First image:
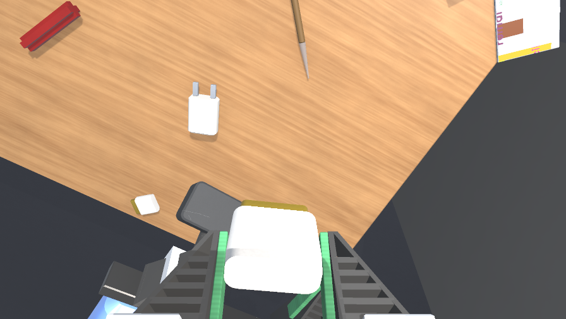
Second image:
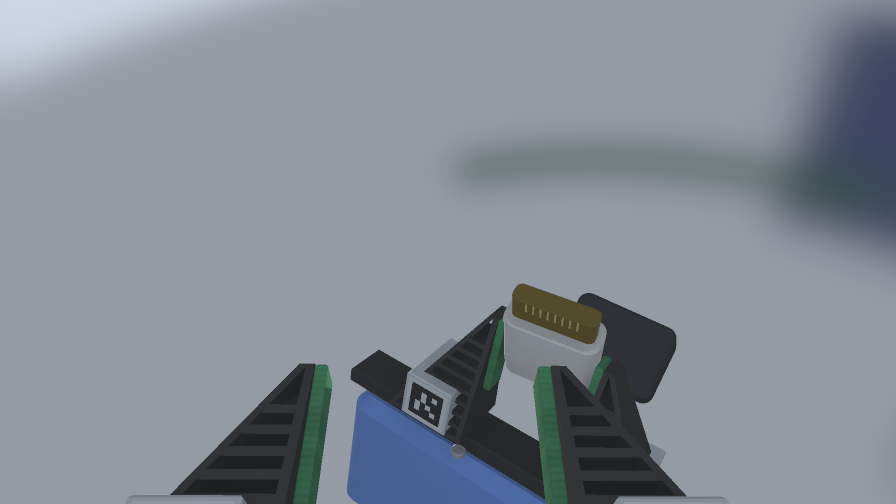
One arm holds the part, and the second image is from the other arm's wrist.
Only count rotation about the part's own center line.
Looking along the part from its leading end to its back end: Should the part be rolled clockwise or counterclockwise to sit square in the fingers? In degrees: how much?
clockwise, 6°
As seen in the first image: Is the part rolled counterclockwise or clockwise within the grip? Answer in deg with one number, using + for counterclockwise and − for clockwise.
-6
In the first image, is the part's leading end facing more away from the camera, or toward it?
away
